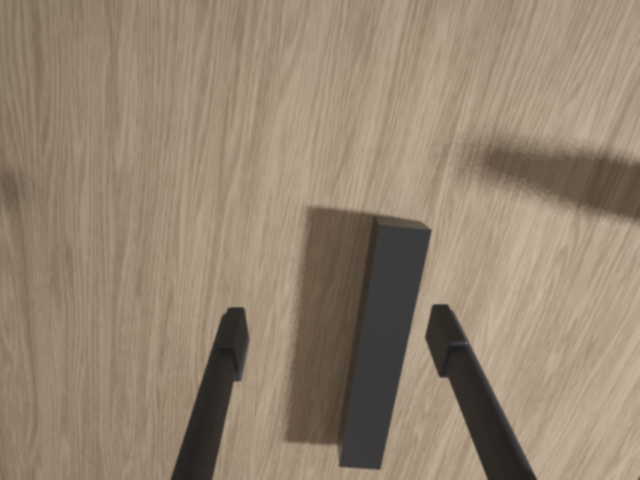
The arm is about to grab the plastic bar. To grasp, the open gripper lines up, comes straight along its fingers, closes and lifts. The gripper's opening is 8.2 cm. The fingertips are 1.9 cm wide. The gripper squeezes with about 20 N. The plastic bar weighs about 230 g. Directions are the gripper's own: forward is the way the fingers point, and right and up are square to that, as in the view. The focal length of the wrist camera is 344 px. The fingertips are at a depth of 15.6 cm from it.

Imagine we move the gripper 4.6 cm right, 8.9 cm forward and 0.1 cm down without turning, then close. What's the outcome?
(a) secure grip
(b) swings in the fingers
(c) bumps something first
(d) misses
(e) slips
d
